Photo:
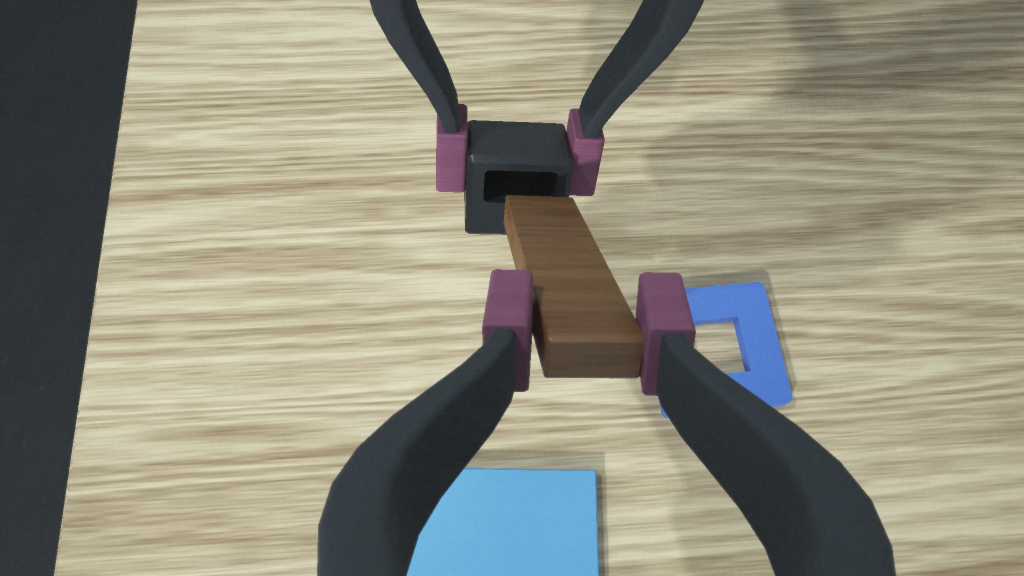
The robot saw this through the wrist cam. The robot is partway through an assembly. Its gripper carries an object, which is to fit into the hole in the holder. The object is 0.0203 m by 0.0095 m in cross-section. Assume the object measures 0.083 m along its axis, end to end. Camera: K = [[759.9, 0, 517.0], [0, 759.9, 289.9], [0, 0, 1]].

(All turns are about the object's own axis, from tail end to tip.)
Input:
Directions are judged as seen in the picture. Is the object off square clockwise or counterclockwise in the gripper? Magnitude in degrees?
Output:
4.9° clockwise
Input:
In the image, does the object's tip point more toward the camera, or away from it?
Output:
Away
